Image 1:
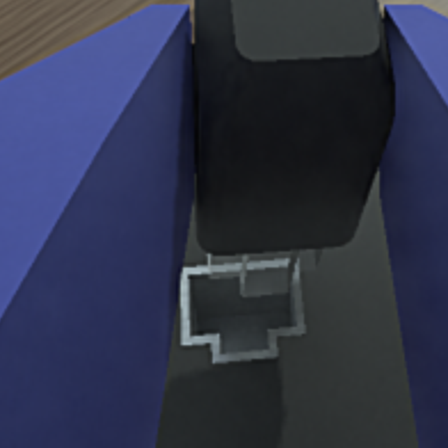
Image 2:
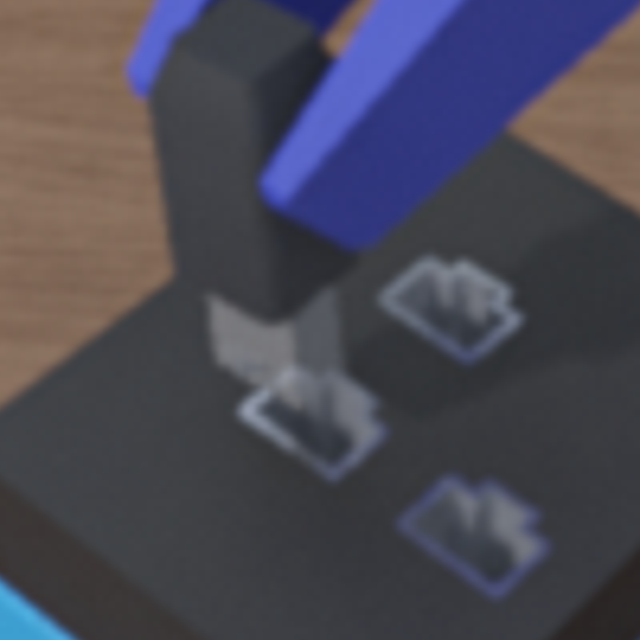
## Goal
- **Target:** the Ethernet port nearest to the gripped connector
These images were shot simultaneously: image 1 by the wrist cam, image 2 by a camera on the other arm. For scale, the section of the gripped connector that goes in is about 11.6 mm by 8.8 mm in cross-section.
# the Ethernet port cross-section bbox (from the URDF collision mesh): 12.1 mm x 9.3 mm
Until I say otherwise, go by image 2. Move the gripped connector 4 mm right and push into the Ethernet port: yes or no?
No. Swing the gripped connector's back end 4 degrees right and 4 degrees toward the camera, pivoting on its tip. Then make that move, and push it straight in.
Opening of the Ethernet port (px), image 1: x=241, y=300
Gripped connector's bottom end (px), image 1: x=259, y=246
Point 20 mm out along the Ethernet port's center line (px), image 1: x=234, y=227
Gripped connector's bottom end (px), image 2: x=279, y=368
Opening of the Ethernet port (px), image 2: x=314, y=421
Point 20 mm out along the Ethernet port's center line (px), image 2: x=313, y=295
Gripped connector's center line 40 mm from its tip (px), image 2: x=246, y=70
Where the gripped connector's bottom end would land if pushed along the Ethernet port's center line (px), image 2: x=280, y=422
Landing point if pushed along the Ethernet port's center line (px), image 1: x=261, y=276
